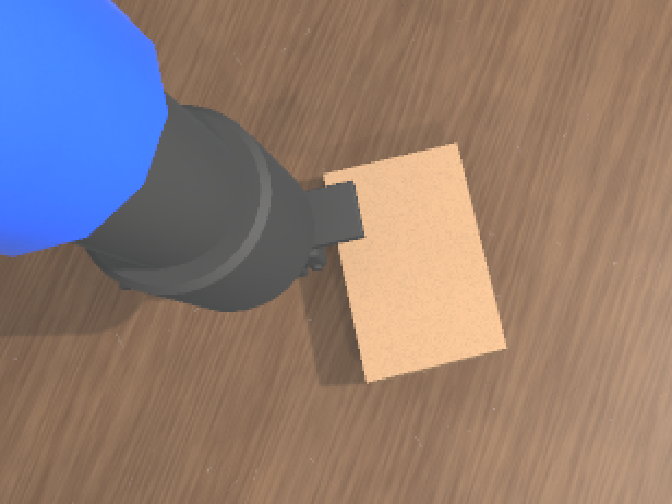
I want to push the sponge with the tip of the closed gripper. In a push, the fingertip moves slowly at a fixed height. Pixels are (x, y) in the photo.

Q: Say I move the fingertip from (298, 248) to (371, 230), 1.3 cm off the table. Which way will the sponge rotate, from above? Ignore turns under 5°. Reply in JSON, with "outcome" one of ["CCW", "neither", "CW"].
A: {"outcome": "CW"}
